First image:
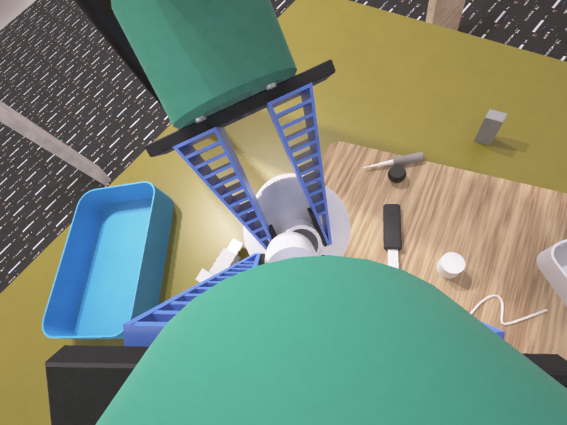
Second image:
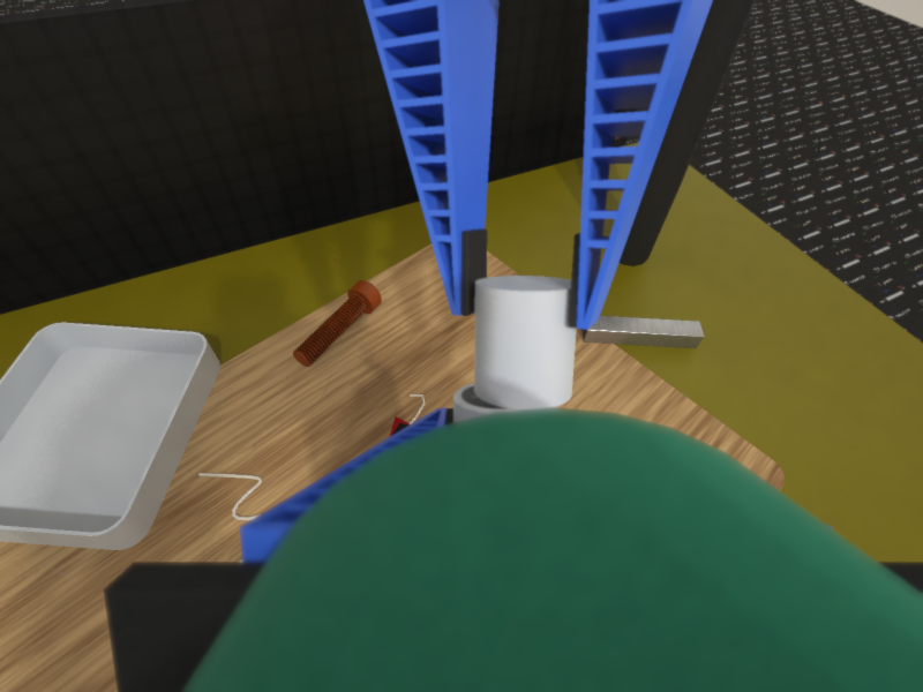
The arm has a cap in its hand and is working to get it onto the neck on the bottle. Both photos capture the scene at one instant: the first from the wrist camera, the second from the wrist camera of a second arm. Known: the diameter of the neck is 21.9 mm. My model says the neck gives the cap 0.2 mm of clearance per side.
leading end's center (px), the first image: (290, 255)
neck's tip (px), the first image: (301, 245)
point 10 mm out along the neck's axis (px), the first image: (302, 250)
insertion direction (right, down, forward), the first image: [-0.02, -0.16, 0.99]
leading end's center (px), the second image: (522, 391)
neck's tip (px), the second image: (495, 395)
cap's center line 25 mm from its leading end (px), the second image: (526, 298)
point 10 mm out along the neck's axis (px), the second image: (496, 358)
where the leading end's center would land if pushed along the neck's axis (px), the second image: (522, 391)
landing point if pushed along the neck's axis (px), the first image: (290, 255)

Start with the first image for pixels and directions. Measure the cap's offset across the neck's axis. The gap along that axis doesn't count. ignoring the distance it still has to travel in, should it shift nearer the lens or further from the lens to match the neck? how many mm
nearer the lens, 4.0 mm

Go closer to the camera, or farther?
Closer.

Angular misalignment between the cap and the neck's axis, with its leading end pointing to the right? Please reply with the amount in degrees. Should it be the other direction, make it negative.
0

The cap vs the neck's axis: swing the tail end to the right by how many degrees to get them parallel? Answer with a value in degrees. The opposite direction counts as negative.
0
